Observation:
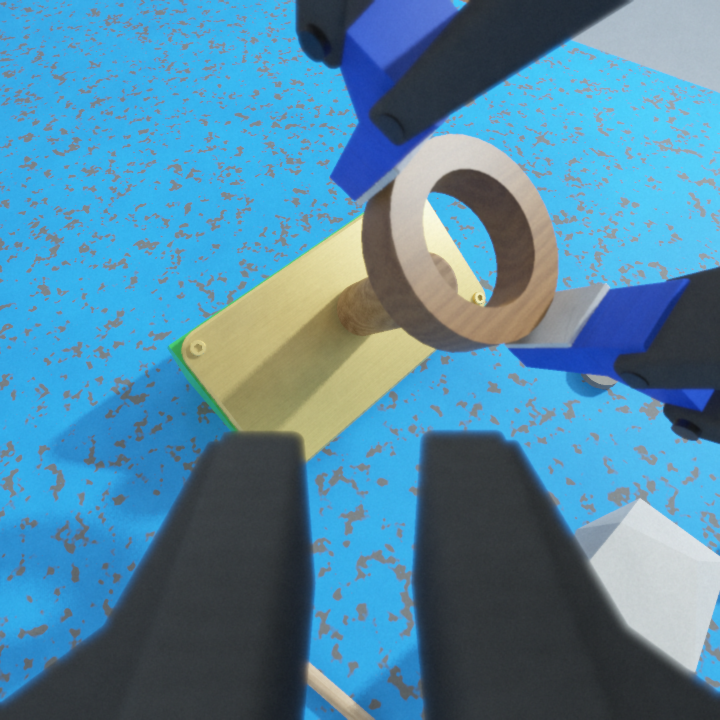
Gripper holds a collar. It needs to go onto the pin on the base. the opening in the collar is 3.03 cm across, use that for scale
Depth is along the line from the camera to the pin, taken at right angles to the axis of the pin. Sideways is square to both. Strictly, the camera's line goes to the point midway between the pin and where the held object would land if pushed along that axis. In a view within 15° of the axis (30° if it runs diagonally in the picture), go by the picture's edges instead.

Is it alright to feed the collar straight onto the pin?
No. Swing the collar's back end 3° down in the image and 8° closer to the camera, pivoting on its leading end. Move the collar 5.5 mm down in the image and 7.8 mm farther from the camera. Then slide it straight on.
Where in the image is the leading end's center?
(446, 255)
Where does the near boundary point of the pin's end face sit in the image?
(409, 293)
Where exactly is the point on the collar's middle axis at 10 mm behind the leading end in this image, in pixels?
(476, 240)
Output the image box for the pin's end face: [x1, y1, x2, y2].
[407, 257, 455, 312]
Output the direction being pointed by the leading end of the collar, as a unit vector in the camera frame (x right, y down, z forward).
[-0.47, 0.16, 0.87]
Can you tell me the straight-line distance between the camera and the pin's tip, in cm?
14.3 cm
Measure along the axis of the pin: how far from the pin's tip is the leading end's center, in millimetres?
22.0 mm
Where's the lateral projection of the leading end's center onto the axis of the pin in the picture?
(480, 267)
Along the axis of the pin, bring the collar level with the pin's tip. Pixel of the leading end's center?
(402, 274)
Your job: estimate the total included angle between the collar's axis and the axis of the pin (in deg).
8°
